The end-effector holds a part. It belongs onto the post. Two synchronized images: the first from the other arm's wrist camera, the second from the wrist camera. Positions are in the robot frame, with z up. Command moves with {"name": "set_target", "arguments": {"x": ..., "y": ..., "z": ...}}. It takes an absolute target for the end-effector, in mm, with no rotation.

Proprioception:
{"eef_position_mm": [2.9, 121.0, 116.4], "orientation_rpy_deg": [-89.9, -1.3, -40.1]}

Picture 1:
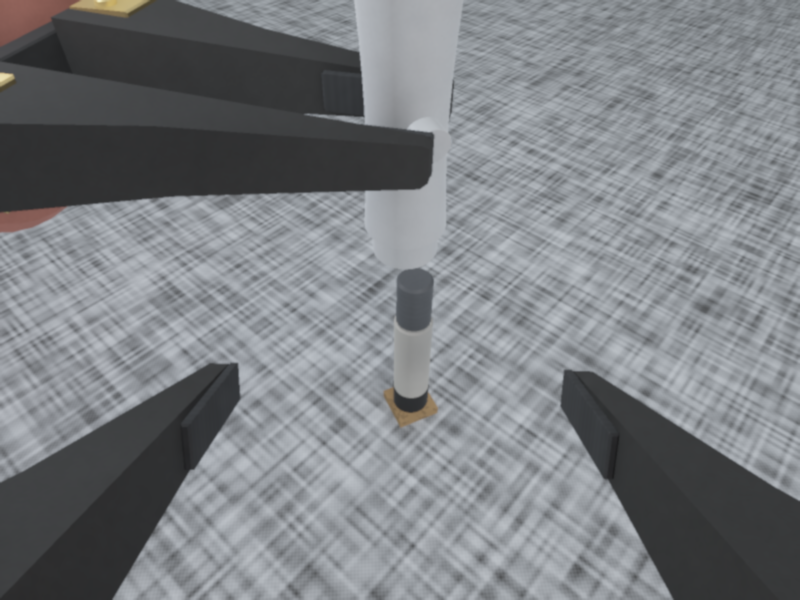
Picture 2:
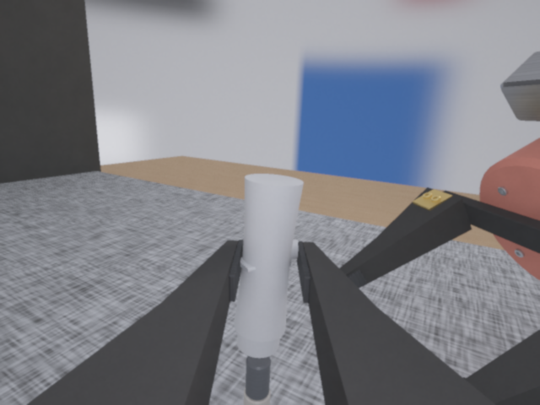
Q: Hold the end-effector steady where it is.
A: {"name": "set_target", "arguments": {"x": 2.9, "y": 121.0, "z": 116.4}}
